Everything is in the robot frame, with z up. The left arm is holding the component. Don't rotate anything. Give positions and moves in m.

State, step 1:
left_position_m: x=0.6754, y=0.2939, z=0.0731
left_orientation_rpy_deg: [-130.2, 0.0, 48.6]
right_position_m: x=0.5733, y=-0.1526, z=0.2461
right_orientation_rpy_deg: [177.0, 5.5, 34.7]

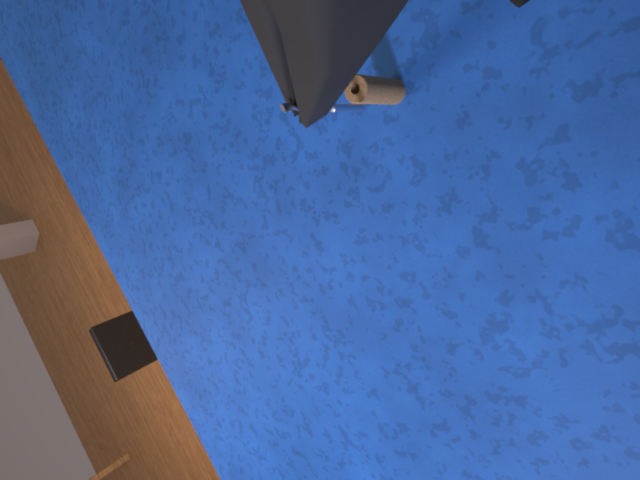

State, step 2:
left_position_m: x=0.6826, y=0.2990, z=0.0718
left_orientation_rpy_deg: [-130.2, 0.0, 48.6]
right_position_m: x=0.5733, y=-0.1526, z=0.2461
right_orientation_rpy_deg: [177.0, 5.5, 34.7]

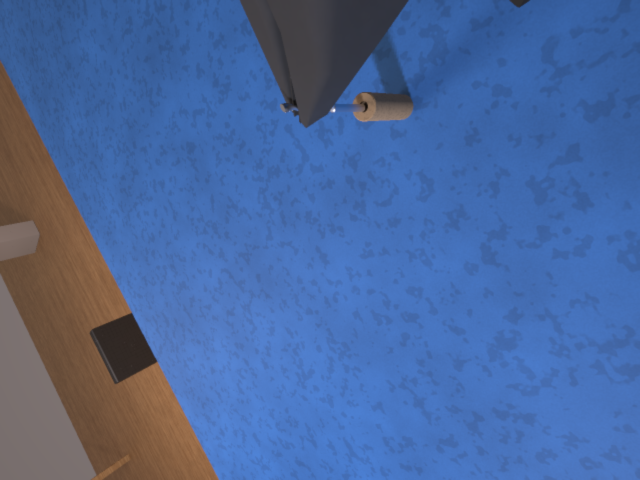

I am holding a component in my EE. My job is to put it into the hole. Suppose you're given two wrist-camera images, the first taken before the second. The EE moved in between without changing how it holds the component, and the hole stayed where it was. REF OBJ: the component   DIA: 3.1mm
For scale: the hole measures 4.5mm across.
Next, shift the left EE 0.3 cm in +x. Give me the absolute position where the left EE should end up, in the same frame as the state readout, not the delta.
x=0.6856, y=0.2990, z=0.0718
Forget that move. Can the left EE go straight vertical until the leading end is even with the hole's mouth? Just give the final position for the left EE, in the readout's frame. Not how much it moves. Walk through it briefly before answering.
Now at x=0.6826, y=0.2990, z=0.0718
Move by x=0.0000, y=0.0000, z=-0.0002
x: 0.6826 + 0.0000 = 0.6826
y: 0.2990 + 0.0000 = 0.2990
z: 0.0718 - 0.0002 = 0.0716
So: x=0.6826, y=0.2990, z=0.0716
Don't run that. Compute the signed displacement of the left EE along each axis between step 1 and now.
x=0.0072, y=0.0051, z=-0.0013
